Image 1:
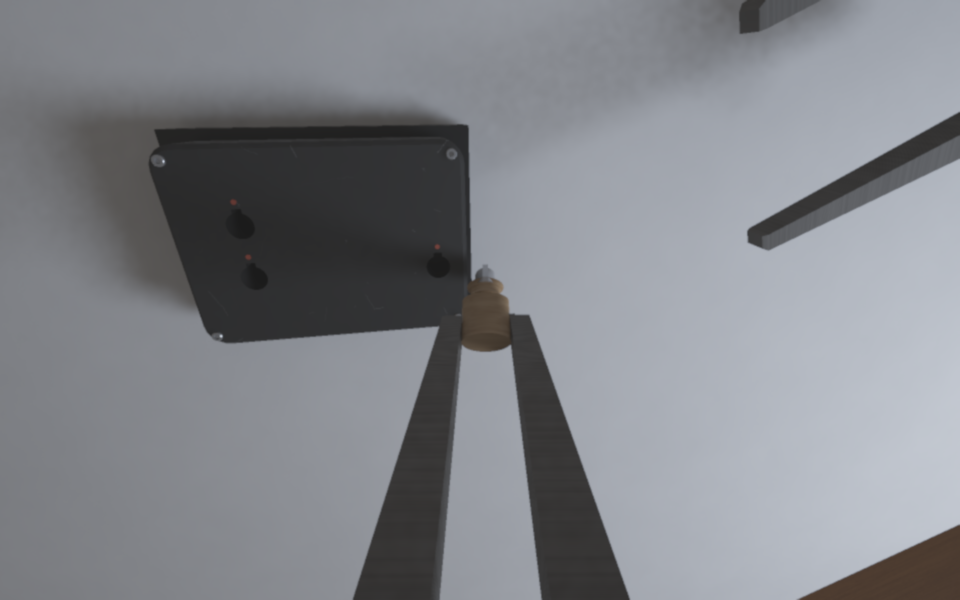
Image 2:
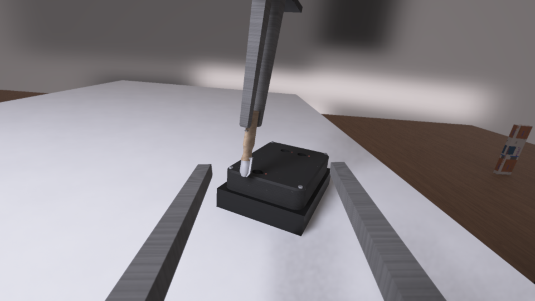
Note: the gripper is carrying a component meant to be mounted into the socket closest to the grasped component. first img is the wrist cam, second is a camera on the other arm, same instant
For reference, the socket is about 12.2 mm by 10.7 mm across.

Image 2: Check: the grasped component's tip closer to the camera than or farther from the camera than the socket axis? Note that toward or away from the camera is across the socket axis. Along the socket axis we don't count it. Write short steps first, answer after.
Image 2: tip at [244, 175], socket at [257, 171]
Image 1: tip at [485, 274], socket at [438, 267]
Let g be the gap along the axis, d the offset away from image 2's camera, and s the offset to the right in image 2
s ≈ -12.7 mm
In image 2 it looks -4.9 mm out along the axis: 0.91 g + 0.41 d + 0.01 s = -4.9
In image 1 it looks 20.5 mm across the axis (right is positive): -0.94 d - 0.34 s = 20.5
Solving: g = 2.5 mm, d = -17.2 mm
Answer: Closer
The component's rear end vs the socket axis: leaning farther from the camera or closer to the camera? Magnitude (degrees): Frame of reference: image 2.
Farther, 8°
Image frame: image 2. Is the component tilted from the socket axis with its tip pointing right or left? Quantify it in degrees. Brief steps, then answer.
Tip at [244, 175]
50 mm back along its center line: [251, 123]
If it were straight, that would be at [247, 124]
The difference has a component of 4.5 px right
At about 1.13 px/mm, that's 4.5 / 1.13 = 4.0 mm
Its rear end leans asin(4.0 / 50) = 5° that way, so its tip points left
Answer: Left, 5°
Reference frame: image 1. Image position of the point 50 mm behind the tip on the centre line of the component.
[486, 325]
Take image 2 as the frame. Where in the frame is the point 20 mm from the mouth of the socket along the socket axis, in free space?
[258, 153]
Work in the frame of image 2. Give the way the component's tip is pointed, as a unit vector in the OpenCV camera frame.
[-0.16, 0.96, 0.21]
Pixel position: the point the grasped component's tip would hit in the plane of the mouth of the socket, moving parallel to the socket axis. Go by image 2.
[243, 178]
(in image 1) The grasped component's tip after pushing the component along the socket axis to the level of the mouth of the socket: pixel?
[484, 272]
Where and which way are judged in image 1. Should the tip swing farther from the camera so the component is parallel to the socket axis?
No
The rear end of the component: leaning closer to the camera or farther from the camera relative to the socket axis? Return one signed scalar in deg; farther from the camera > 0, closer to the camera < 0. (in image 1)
-3
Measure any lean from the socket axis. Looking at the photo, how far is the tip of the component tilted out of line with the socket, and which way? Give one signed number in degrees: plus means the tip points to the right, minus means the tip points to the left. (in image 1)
9°
